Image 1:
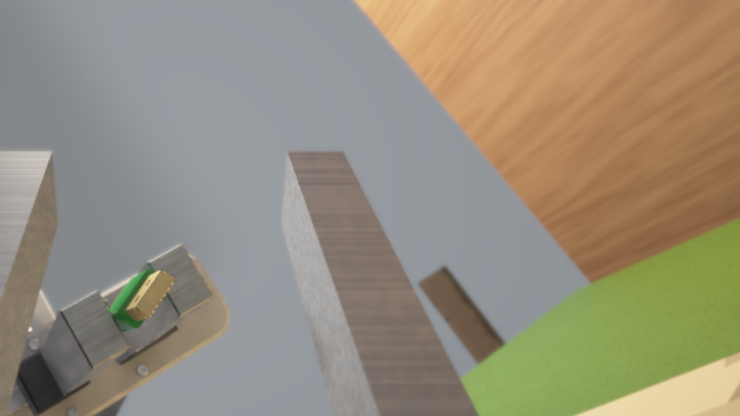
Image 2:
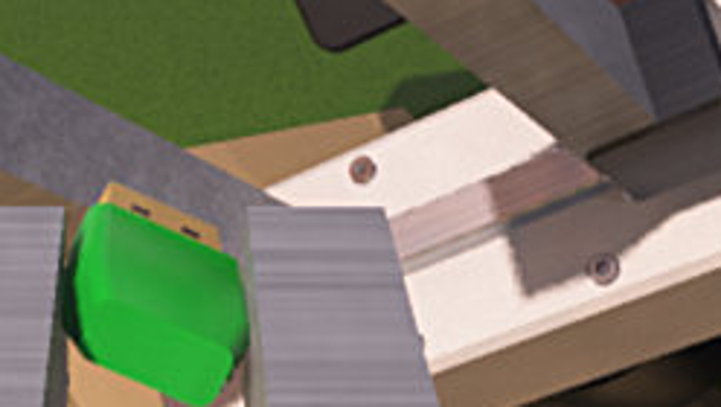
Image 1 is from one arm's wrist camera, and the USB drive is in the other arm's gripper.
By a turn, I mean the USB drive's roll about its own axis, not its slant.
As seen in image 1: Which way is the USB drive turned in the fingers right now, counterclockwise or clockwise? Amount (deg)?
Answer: counterclockwise, 25°
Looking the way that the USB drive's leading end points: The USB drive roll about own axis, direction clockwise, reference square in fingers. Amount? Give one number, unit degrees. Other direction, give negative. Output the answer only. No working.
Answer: 25
